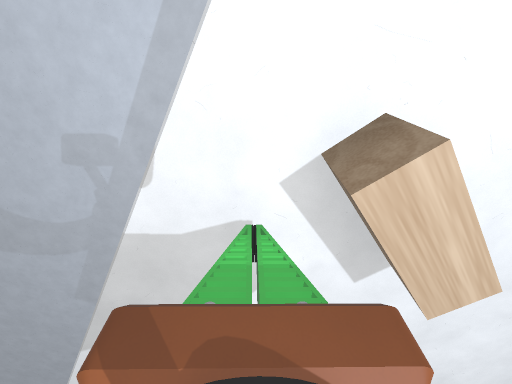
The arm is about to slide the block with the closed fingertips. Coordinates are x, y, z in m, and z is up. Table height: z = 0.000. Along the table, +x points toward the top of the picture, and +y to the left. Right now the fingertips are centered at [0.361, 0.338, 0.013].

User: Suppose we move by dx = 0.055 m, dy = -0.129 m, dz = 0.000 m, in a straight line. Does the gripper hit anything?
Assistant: Yes
